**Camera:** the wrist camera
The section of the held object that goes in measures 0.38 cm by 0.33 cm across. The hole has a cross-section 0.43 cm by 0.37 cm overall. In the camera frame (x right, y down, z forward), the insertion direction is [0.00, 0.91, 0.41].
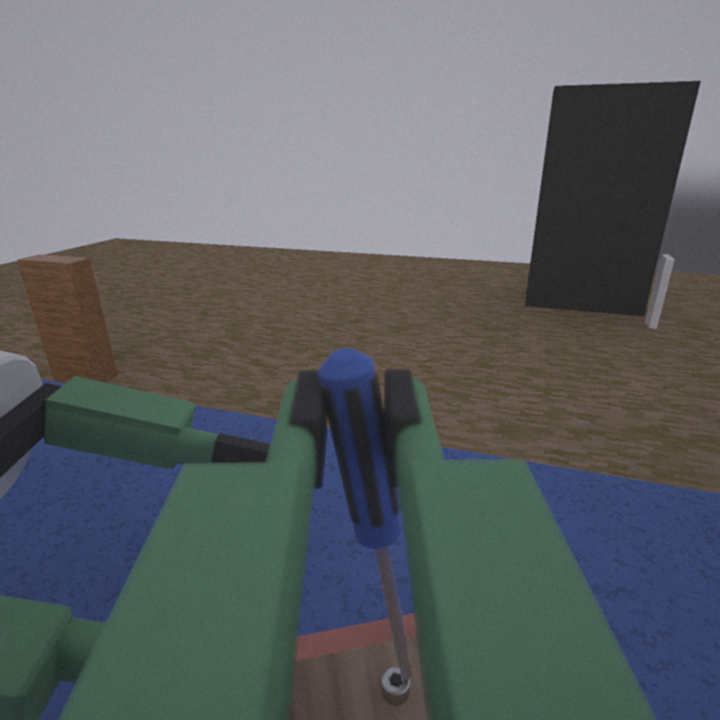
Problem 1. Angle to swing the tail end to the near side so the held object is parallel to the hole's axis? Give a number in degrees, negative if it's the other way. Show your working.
Tip at (406, 673)
50 mm back along its center line: (382, 553)
If it were straight, that would be at (412, 546)
The difference has a component of 7.6 px to the near side
At about 3.02 px/mm, that's 7.6 / 3.02 = 2.5 mm
Its tail end leans asin(2.5 / 50) = 3° that way, so its tip points to the far side
Answer: -3
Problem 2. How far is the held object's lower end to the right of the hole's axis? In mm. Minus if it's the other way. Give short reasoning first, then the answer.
Tip at (406, 673), hole at (396, 679)
Gap along the axis ≈ 1.3 mm
Pushed straight in, it lands at (406, 676)
Its miss has a component of 10.3 px right
Scale that way ≈ 3.4 px/mm
Offset = 10.3 / 3.4 = 3.0 mm
Answer: +3.0
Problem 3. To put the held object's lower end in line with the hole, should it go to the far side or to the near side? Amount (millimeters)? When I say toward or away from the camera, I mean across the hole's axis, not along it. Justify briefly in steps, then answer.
Tip at (406, 673), hole at (396, 679)
Gap along the axis ≈ 1.3 mm
Pushed straight in, it lands at (406, 676)
Its miss has a component of 3.7 px to the far side
Scale that way ≈ 3.38 px/mm
Offset = 3.7 / 3.38 = 1.1 mm
Answer: 1.1 mm to the near side
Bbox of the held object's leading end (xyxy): [400, 667, 412, 680]
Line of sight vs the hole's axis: 33°
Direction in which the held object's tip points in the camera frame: [0.15, 0.89, 0.44]
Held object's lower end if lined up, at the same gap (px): (396, 676)
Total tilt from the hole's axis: 9°
